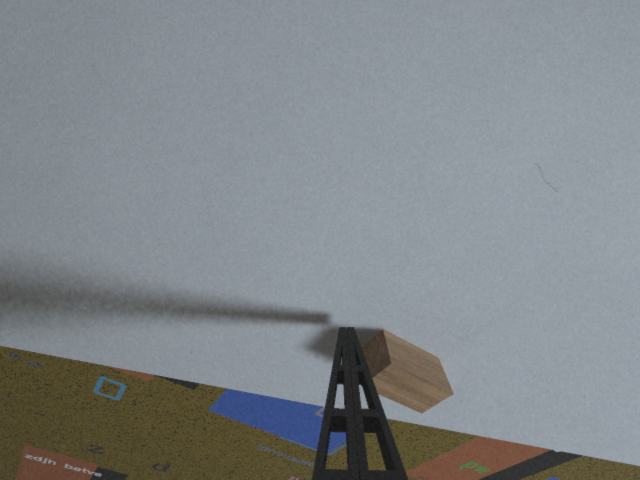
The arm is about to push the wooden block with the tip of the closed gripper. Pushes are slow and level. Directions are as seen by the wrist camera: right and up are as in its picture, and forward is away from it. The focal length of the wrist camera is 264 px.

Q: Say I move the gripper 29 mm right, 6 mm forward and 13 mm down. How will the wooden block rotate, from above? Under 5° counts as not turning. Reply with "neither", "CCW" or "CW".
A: CW

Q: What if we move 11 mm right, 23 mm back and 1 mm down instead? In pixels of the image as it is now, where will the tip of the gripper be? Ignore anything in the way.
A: [374, 352]

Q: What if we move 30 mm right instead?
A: [401, 332]
